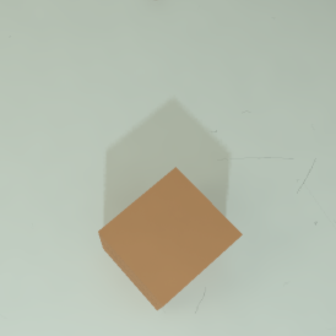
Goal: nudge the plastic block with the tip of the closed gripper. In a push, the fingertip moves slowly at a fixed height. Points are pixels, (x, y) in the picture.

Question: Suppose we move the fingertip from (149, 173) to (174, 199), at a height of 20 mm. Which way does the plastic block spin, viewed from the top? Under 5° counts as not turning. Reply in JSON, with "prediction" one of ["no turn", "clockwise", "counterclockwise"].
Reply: {"prediction": "clockwise"}
